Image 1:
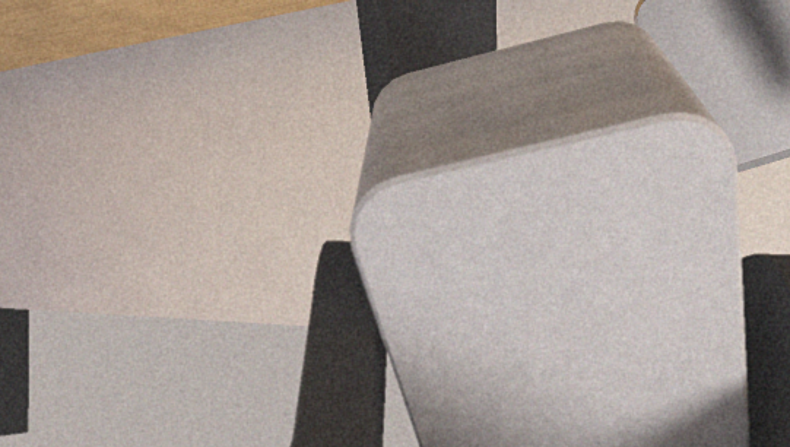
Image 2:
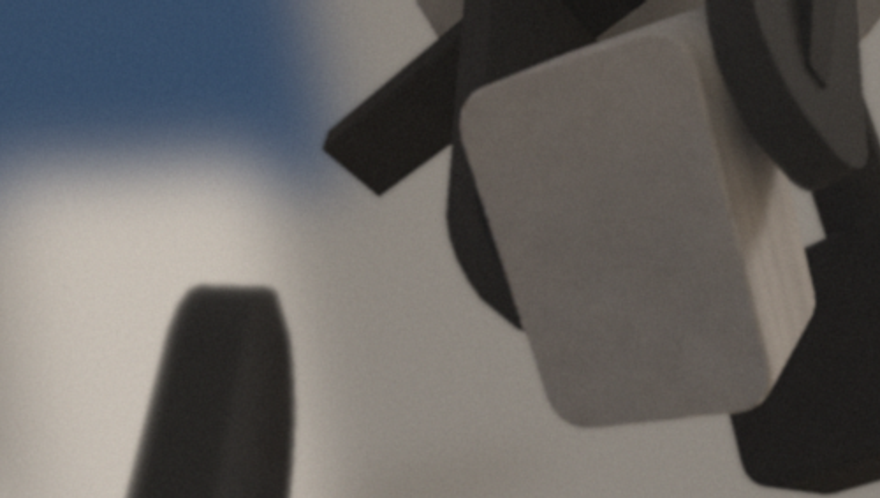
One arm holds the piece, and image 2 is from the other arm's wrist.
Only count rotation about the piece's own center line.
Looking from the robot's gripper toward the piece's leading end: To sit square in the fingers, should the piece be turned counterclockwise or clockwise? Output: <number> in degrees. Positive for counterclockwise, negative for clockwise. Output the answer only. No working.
-16

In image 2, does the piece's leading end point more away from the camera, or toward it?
Toward
